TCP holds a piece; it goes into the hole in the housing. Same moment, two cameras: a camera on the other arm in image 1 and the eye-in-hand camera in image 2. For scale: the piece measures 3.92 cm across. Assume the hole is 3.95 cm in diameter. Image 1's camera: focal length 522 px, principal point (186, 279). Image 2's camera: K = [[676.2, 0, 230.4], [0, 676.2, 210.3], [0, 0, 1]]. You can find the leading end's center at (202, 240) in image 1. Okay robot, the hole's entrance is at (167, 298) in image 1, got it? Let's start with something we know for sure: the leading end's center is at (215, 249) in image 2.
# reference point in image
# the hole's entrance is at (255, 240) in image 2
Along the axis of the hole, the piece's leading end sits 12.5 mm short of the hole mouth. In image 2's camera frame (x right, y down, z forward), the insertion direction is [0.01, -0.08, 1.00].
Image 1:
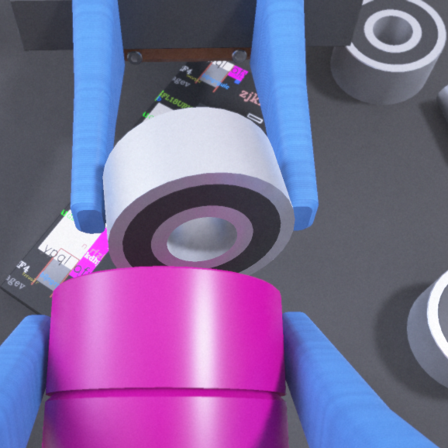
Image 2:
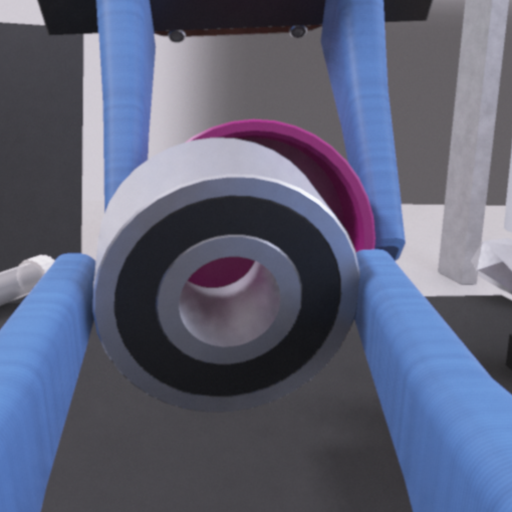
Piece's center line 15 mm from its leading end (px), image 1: (191, 188)
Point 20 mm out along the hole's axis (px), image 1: (168, 207)
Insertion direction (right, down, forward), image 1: [0.00, 0.96, -0.27]
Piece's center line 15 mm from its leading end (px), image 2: (227, 292)
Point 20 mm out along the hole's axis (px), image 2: (259, 255)
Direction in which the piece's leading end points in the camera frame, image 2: [-0.14, -0.37, 0.92]
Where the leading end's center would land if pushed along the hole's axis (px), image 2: (217, 240)
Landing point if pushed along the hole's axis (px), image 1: (202, 298)

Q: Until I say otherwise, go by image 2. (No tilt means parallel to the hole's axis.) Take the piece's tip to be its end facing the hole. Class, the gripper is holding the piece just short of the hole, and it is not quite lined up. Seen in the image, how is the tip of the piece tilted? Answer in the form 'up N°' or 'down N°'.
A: up 17°

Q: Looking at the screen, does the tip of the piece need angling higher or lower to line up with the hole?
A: Lower

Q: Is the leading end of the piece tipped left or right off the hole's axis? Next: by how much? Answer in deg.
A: Left, 8°

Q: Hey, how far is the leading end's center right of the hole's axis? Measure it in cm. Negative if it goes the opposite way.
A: -0.72
